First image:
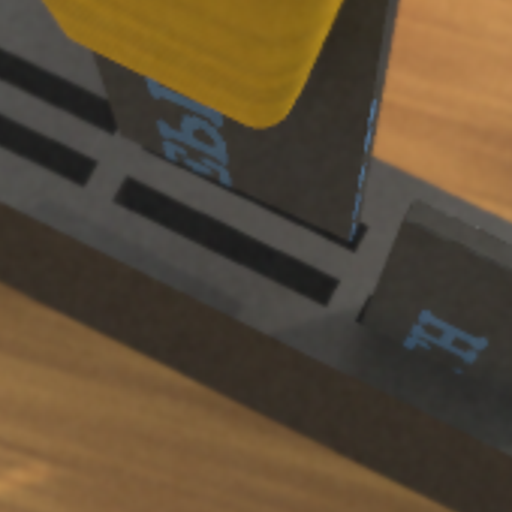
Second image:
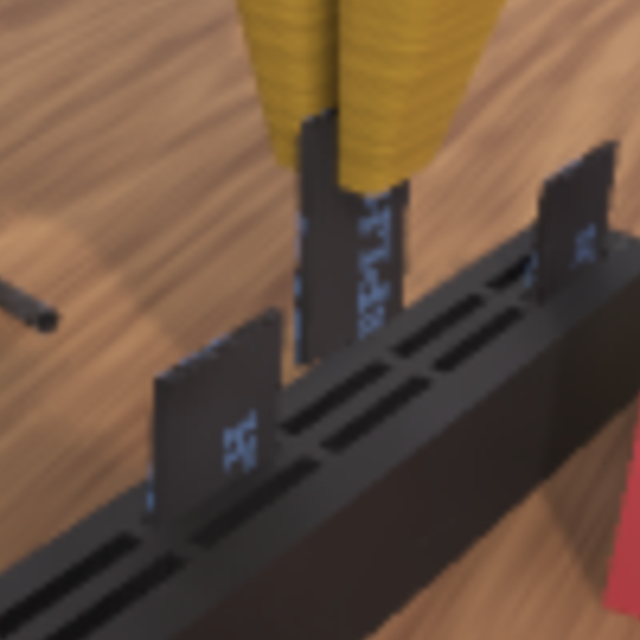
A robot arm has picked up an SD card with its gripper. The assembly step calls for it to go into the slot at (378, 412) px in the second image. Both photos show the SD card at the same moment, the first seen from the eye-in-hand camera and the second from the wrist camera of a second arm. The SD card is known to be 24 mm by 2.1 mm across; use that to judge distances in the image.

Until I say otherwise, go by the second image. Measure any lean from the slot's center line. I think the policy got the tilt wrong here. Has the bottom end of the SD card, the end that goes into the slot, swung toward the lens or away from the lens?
toward
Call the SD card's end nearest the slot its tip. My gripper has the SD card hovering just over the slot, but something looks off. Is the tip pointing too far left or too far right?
Too far right.
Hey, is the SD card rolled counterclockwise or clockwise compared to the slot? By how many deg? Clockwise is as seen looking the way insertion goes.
0°
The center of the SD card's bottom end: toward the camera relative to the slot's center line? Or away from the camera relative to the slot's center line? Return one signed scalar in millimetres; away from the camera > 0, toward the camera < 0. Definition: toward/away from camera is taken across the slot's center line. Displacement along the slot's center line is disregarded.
+1.9
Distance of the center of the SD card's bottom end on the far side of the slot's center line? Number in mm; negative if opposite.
+1.9
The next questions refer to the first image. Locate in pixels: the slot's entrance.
[254, 187]
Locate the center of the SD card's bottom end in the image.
[238, 178]
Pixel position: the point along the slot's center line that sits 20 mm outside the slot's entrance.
[264, 45]
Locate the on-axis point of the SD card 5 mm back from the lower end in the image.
[235, 148]
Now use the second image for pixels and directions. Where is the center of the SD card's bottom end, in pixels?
[350, 339]
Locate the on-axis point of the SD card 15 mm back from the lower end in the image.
[354, 230]
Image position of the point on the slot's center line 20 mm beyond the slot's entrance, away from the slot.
[393, 275]
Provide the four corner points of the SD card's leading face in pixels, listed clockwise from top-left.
[293, 366], [389, 310], [402, 314], [307, 370]
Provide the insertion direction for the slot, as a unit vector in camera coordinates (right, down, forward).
[-0.02, 0.86, 0.51]
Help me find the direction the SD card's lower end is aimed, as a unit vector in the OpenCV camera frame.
[0.02, 0.90, 0.43]
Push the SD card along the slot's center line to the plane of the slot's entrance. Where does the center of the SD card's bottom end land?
[343, 401]
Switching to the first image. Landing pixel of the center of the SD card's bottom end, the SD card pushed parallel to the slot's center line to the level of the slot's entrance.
[236, 231]
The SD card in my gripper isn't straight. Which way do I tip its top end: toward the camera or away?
Away from the camera.
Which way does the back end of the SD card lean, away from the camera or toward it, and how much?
Toward the camera, 3 degrees.
